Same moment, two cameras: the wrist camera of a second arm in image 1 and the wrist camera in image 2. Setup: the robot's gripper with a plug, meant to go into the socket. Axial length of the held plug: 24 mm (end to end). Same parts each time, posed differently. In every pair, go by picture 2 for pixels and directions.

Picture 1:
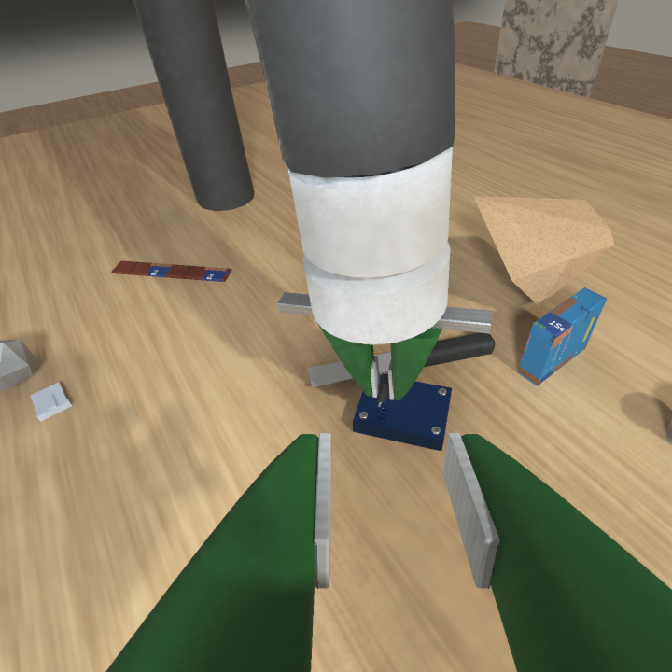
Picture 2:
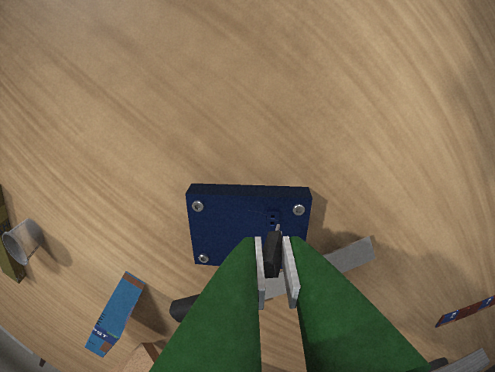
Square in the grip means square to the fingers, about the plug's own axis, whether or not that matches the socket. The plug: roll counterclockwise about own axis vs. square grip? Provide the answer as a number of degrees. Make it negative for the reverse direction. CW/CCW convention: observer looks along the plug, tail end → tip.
18
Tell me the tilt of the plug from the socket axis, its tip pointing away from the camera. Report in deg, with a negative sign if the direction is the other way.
2
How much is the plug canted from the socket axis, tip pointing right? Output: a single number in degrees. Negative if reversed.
11
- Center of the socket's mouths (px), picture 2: (272, 220)
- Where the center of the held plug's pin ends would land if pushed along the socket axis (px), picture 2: (278, 216)
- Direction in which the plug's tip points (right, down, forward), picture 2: [0.26, -0.40, 0.88]

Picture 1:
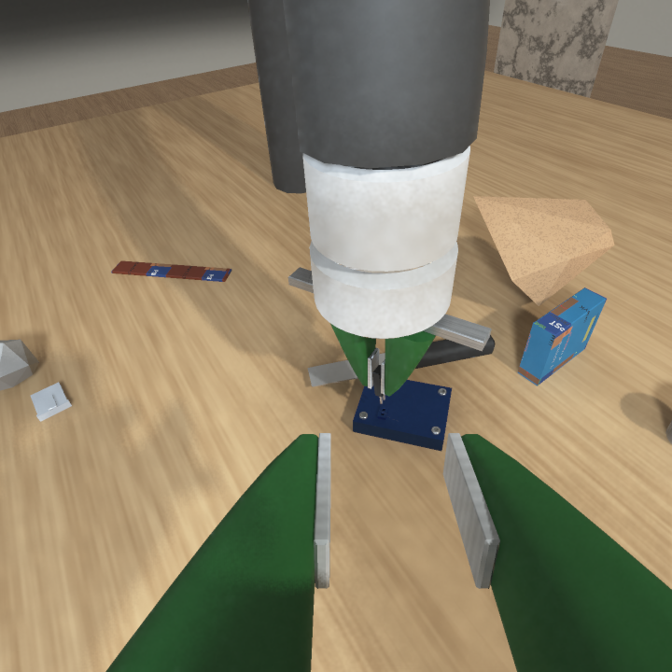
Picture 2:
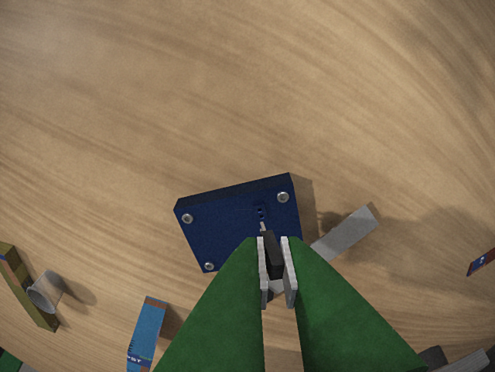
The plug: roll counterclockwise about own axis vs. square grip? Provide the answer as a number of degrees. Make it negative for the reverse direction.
0
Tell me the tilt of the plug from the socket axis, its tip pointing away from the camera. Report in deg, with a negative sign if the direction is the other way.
-5
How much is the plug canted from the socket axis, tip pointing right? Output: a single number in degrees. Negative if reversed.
-9
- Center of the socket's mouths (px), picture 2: (260, 213)
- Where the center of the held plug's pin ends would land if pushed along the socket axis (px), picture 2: (259, 210)
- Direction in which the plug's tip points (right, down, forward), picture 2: [-0.16, -0.50, 0.85]

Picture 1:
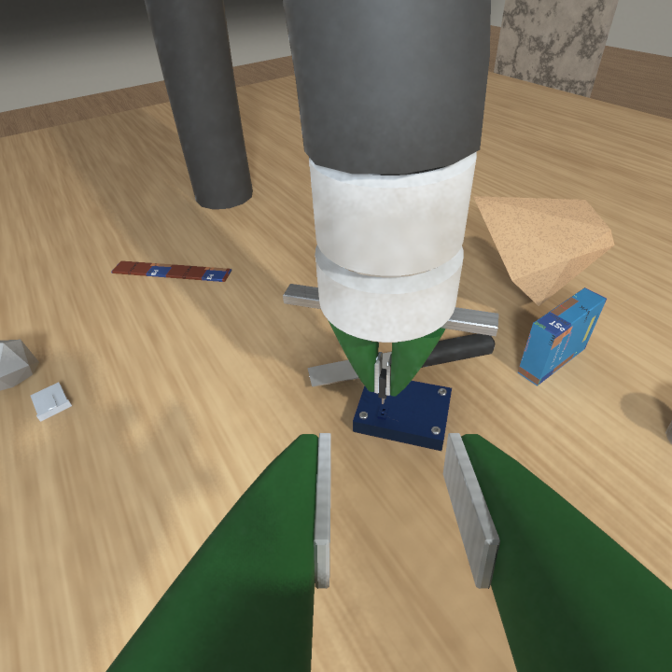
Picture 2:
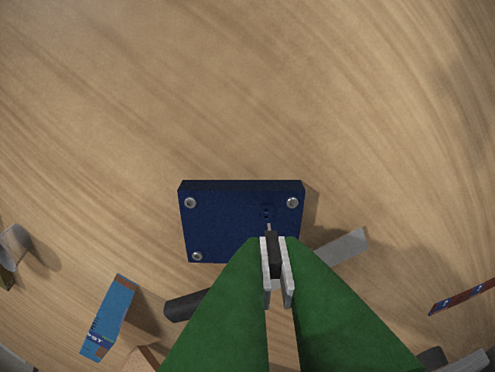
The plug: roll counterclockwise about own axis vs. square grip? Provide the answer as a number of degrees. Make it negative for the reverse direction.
0
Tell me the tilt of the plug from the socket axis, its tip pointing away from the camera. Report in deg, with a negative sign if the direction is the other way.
0
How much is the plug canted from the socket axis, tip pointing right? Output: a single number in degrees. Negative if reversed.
0
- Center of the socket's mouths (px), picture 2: (266, 214)
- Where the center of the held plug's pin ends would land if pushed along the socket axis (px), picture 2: (266, 214)
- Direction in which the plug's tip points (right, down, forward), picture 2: [0.00, -0.44, 0.90]

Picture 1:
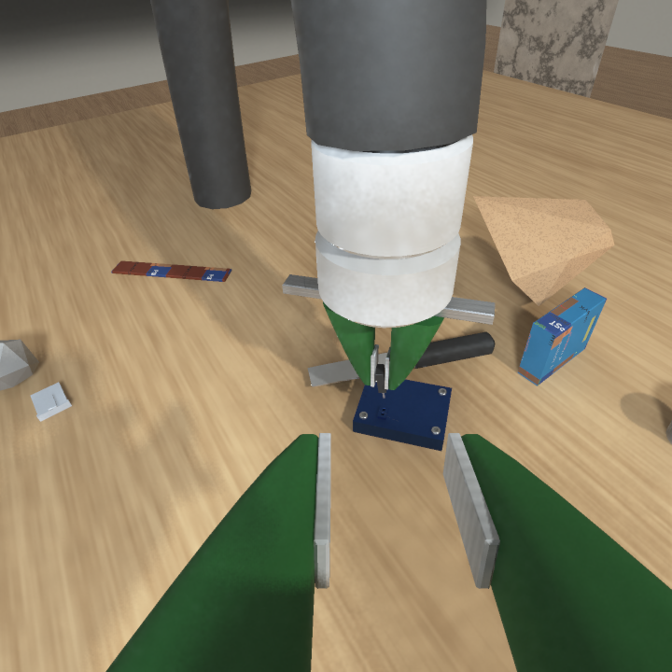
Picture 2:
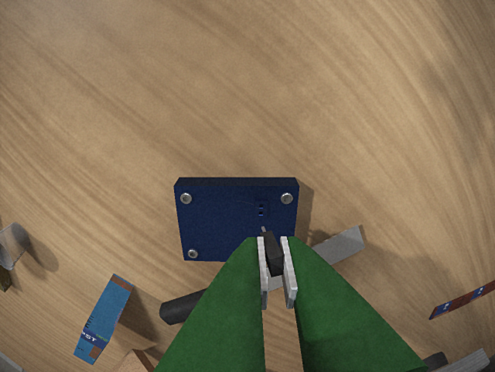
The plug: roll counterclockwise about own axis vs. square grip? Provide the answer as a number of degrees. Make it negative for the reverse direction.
9
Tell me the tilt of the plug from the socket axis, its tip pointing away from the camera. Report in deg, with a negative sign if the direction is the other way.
4
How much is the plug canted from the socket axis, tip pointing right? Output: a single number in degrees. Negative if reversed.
-7
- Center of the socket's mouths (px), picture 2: (261, 209)
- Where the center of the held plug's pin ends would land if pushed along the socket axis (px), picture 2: (261, 216)
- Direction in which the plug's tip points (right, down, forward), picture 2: [-0.11, -0.31, 0.95]

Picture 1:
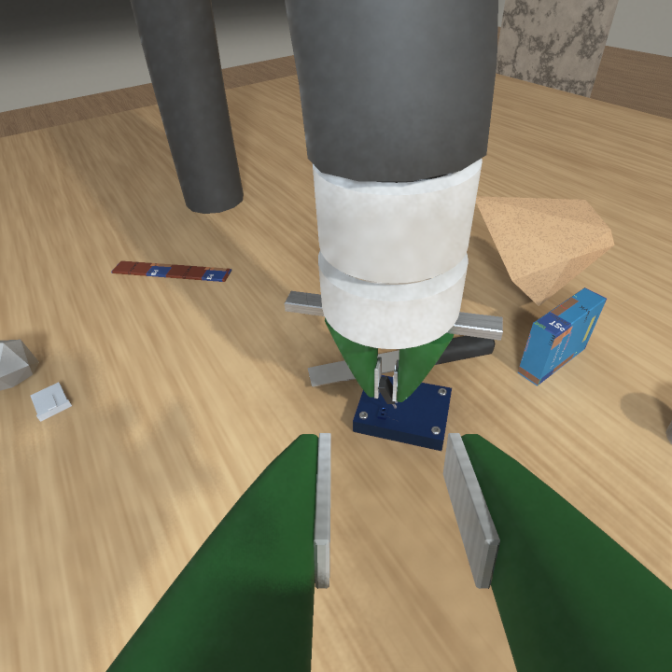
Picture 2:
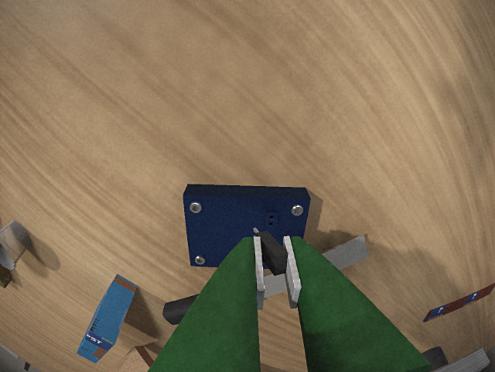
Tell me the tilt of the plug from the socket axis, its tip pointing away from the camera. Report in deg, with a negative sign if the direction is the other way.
7
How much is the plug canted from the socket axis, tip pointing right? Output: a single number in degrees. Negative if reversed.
-20
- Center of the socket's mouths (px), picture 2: (271, 220)
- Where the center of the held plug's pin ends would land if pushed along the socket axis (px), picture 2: (253, 219)
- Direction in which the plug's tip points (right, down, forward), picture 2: [-0.32, -0.27, 0.91]
